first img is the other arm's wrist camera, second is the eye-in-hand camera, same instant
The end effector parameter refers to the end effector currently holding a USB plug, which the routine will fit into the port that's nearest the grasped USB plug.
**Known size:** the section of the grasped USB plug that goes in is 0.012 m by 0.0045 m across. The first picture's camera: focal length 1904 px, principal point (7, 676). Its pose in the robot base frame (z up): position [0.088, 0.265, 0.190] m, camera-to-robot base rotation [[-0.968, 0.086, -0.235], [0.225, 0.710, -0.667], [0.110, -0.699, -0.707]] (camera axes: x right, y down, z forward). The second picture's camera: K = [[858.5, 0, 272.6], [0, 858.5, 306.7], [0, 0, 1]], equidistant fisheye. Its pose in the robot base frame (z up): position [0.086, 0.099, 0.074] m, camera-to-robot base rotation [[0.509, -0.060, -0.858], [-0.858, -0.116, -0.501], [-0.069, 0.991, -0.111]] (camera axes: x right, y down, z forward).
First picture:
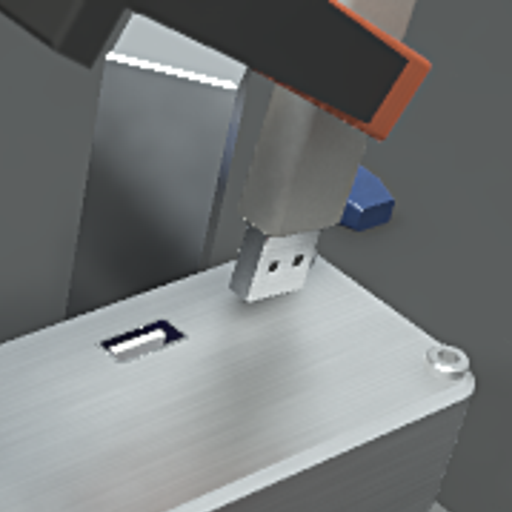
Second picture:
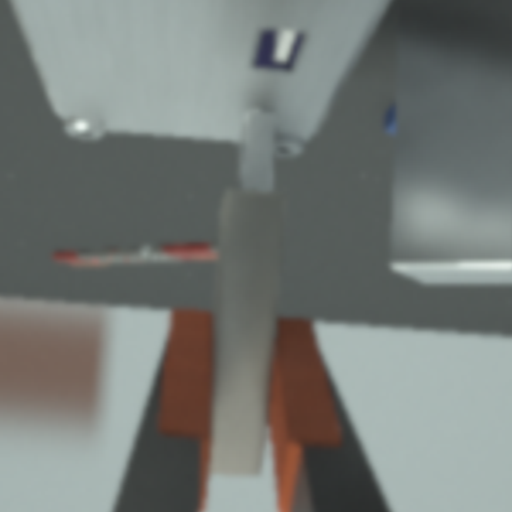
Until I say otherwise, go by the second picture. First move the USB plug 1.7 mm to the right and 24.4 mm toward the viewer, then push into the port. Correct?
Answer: Not yet. Tilt the USB plug's tail end 6° toward the viewer, pivoting on its leading end. Then make that move, and guide it straight in.
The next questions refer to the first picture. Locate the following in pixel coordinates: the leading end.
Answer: (264, 289)
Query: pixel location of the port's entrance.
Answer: (142, 340)
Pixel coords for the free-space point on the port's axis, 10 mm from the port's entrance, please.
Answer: (153, 281)
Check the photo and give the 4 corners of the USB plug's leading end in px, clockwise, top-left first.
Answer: (226, 288), (282, 274), (302, 289), (246, 303)
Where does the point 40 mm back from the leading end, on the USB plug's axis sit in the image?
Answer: (346, 36)
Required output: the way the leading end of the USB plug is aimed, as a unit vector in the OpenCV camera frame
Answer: [-0.20, 0.74, 0.65]
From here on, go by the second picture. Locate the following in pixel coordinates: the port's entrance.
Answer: (277, 50)
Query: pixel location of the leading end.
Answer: (259, 118)
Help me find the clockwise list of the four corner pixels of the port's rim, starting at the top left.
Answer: (262, 27), (305, 32), (291, 71), (252, 67)
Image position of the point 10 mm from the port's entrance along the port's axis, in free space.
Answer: (271, 126)
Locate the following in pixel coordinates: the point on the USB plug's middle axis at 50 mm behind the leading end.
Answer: (233, 451)
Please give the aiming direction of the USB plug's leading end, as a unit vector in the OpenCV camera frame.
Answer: [0.08, -1.00, 0.00]
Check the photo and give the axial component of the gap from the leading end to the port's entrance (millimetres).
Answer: 0.8 mm
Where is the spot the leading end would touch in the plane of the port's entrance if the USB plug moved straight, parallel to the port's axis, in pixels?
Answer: (259, 113)
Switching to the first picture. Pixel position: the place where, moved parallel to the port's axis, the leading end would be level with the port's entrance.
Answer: (263, 293)
